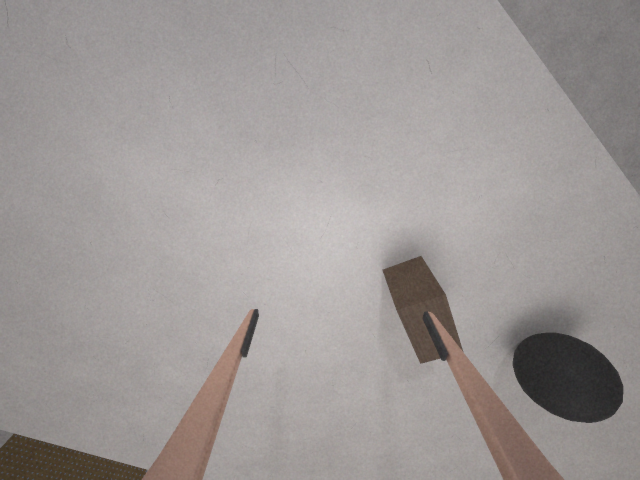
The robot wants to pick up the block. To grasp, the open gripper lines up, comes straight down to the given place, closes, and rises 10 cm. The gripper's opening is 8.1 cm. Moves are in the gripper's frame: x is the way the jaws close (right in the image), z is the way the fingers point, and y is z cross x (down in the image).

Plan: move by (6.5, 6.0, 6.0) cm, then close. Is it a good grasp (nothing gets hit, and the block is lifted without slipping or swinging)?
Yes.

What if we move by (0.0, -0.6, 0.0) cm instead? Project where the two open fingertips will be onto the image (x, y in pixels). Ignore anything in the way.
(257, 302) and (425, 305)

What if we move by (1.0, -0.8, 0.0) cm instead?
(278, 300) and (447, 302)

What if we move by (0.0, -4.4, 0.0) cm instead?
(247, 233) and (445, 236)

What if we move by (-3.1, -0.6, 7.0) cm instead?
(237, 234) and (348, 236)
